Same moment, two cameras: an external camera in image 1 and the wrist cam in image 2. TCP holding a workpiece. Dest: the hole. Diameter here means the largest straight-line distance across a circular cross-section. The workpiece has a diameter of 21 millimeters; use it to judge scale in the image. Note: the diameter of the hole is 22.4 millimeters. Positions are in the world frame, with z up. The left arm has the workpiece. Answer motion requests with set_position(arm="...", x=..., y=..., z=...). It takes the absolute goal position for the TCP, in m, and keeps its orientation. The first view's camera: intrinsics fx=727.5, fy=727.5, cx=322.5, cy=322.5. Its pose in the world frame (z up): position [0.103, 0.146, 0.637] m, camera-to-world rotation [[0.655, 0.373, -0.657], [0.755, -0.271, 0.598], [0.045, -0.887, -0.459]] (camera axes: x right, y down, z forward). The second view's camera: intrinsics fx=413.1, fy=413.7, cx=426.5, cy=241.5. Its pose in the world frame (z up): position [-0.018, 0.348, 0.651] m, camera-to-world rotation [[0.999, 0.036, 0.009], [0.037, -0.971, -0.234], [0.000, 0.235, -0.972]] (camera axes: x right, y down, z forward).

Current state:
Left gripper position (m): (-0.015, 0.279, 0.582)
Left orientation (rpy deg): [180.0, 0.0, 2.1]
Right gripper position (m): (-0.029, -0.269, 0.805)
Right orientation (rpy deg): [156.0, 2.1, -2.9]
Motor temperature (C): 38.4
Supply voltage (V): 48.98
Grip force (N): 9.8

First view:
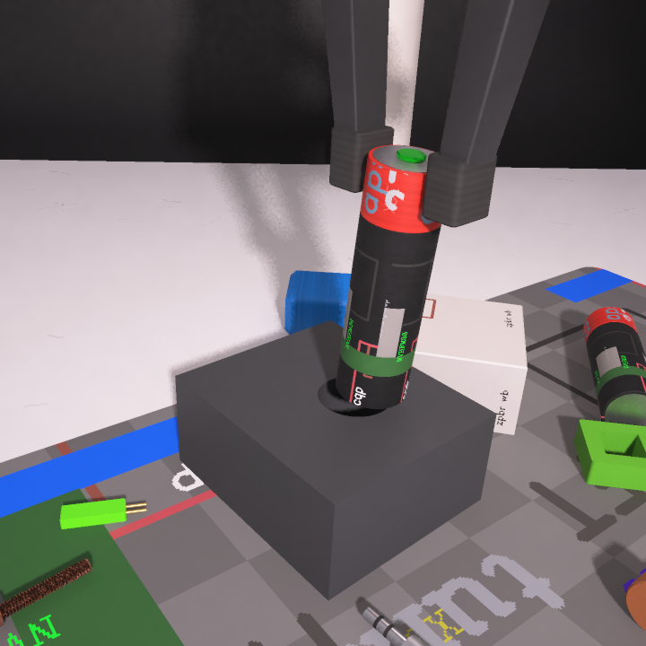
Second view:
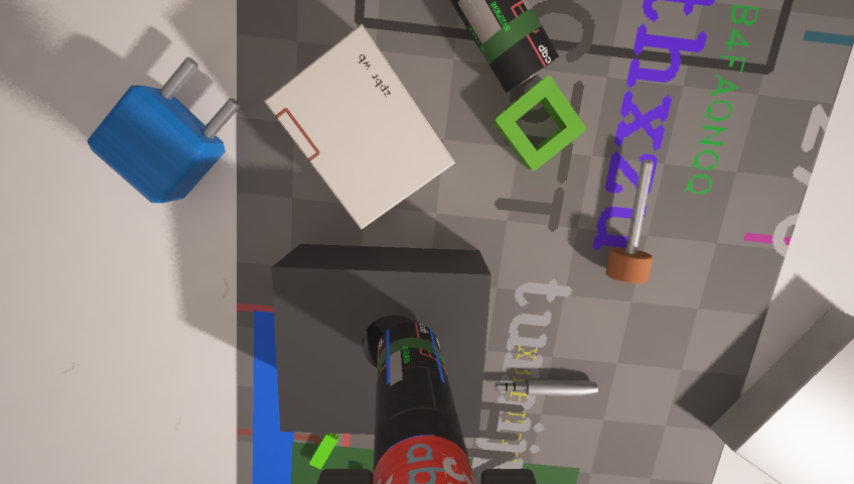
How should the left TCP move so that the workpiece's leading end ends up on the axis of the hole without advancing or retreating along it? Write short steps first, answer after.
Now at (-0.015, 0.279, 0.582)
Move by (-0.005, -0.001, 0.000)
x: -0.015 - 0.005 = -0.020
y: 0.279 - 0.001 = 0.278
z: 0.582 + 0.000 = 0.582
So: set_position(arm="left", x=-0.020, y=0.278, z=0.582)
